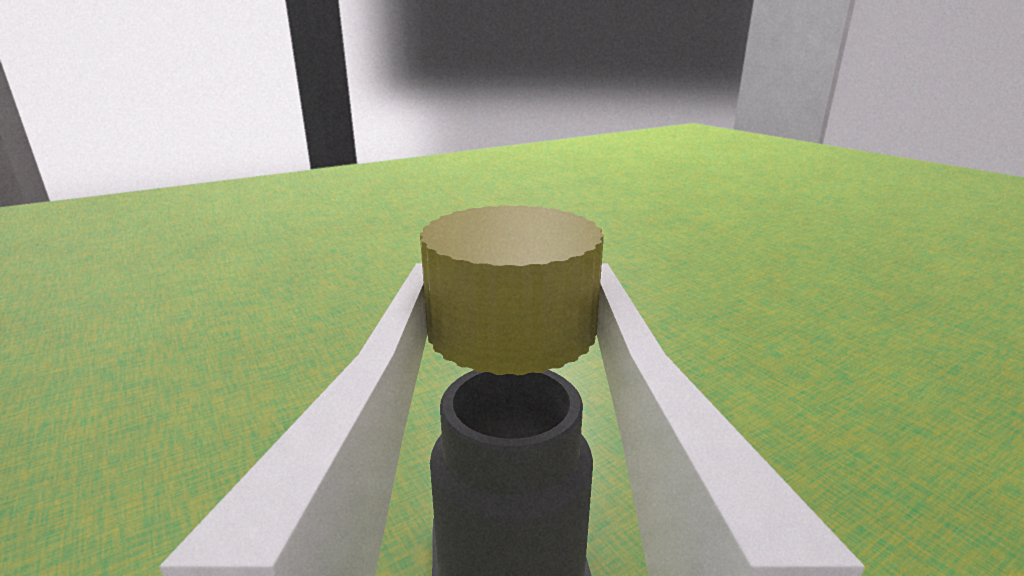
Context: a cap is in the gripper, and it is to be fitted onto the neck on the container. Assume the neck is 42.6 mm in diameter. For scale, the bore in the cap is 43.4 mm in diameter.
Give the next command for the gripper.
It's lined up and straight, so push it straight on.

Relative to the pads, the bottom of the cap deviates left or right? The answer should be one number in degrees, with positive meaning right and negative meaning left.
0

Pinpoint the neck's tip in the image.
(511, 400)

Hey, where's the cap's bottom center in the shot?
(511, 328)

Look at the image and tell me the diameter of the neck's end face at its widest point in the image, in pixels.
137 px

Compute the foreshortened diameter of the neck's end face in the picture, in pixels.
83 px

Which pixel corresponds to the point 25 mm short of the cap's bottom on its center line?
(511, 244)

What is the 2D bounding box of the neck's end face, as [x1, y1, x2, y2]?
[443, 363, 579, 445]

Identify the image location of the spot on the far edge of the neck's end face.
(511, 363)

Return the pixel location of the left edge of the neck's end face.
(443, 400)

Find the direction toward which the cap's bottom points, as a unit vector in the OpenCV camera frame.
[0.00, 0.91, 0.42]

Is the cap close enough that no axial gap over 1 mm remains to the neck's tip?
No

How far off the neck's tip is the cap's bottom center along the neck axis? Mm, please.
24 mm

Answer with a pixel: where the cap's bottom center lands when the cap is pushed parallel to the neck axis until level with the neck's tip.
(511, 399)
